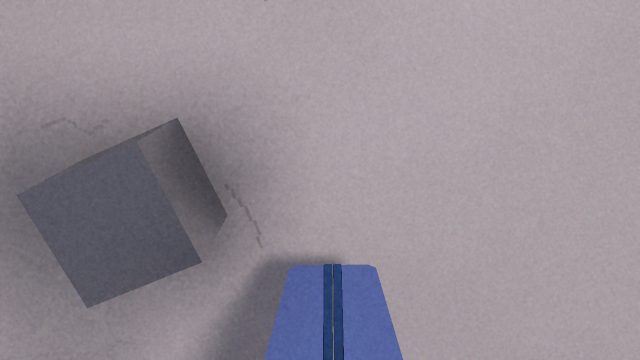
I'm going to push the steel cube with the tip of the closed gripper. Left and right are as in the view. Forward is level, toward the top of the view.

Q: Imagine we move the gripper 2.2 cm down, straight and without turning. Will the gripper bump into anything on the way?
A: Yes
